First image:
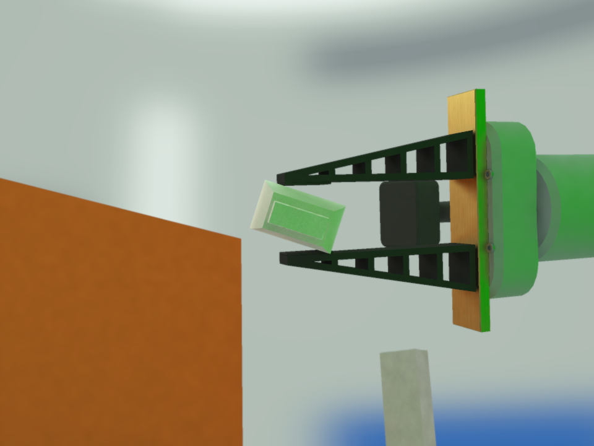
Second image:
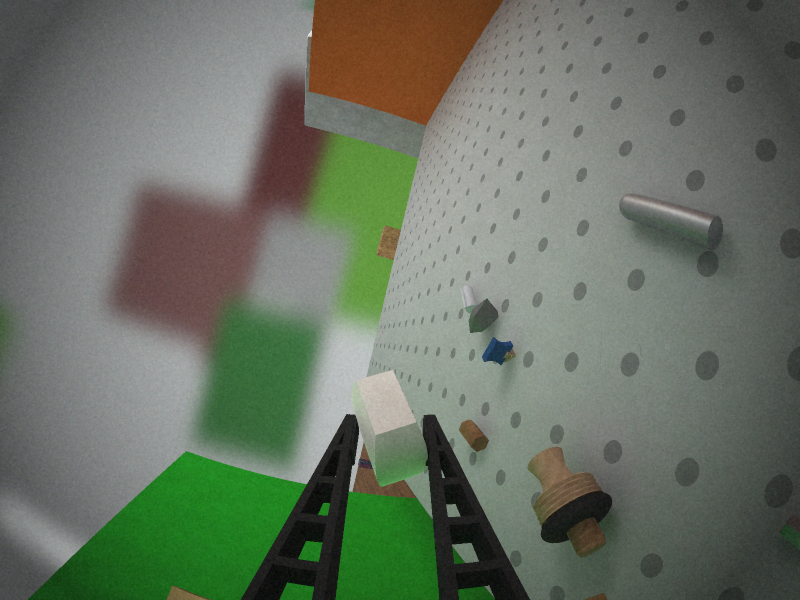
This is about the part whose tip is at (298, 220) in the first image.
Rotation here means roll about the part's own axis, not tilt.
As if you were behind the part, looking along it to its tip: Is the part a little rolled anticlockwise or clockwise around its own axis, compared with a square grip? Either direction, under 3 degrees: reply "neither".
anticlockwise
